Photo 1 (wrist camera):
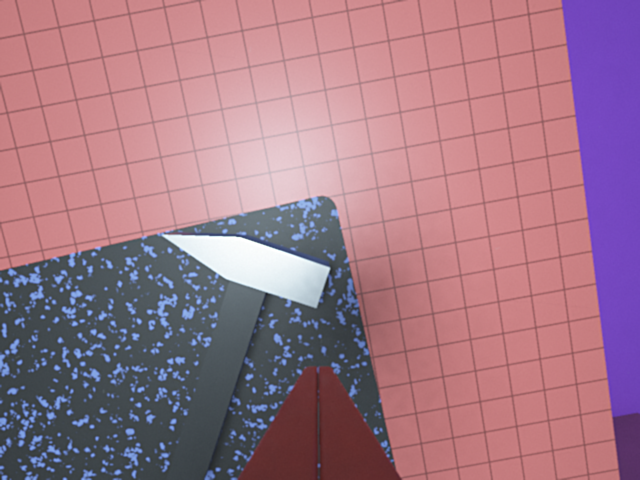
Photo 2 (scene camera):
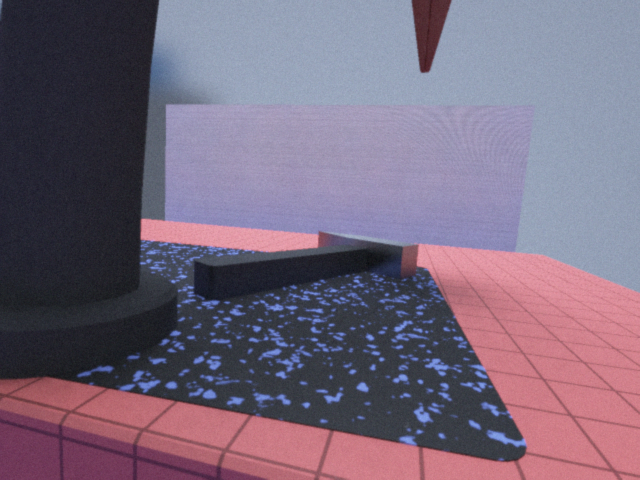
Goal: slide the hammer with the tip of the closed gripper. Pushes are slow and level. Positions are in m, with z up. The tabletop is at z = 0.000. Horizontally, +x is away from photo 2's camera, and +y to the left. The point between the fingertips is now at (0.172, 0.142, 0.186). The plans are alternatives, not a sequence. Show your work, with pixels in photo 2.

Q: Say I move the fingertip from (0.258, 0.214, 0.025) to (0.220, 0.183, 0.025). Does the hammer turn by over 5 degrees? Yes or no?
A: Center of mass: (362, 254)
Path: (329, 234) to (359, 240)
Looking along the push, its line passes 0.019 m left of the center of mass.
The fingertip meets that side 66° from head-on, so it slides along it, and the force ends up near the center of mass.
Answer: No

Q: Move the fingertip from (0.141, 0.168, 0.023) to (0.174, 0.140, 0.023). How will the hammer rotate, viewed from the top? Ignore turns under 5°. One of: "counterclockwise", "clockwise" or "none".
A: Center of mass: (362, 254)
Path: (386, 255) to (409, 251)
Looking along the push, its line passes 0.042 m right of the center of mass.
Pushing on the right turns it counterclockwise.
Answer: counterclockwise

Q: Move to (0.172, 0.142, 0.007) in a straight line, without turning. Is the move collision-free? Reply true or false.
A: Path of the gripper's tip: (424, 72) to (406, 267)
Height above the table: 0.186 m to 0.007 m
After 0.156 m, a finger hits the hammer at (411, 244).
Answer: false

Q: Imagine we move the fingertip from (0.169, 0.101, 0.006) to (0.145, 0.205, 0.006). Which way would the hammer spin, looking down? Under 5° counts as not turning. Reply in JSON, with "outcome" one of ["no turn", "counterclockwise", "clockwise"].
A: Center of mass: (362, 254)
Path: (449, 272) to (341, 270)
Looking along the push, its line passes 0.038 m left of the center of mass.
Pushing on the left turns it clockwise.
Answer: {"outcome": "clockwise"}

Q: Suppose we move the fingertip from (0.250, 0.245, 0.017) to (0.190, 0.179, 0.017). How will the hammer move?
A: Center of mass: (362, 254)
Path: (303, 240) to (365, 252)
Looking along the push, its line passes 0.002 m left of the center of mass.
The fingertip meets that side 74° from head-on, so it slides along it, and the force ends up left of the center of mass.
That turns it clockwise.
Answer: It slides, and turns clockwise by about 10° (seen from above).

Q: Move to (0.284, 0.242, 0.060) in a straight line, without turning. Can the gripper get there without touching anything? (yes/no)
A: Path of the gripper's tip: (424, 72) to (309, 203)
Height above the table: 0.186 m to 0.060 m
Nothing is in the way.
Answer: yes
